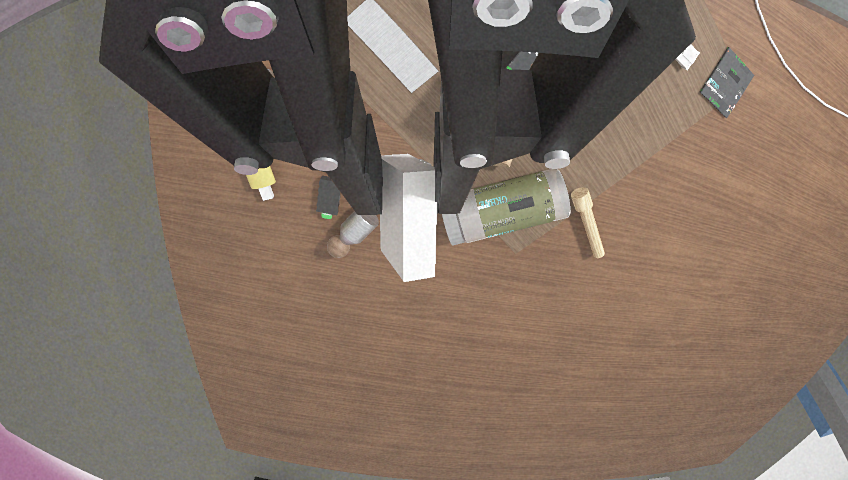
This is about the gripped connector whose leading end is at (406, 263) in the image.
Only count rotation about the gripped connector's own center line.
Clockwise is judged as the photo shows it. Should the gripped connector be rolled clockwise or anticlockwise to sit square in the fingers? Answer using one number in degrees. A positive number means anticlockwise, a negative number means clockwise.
-21
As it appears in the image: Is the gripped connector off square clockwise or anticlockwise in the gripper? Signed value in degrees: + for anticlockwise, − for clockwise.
21
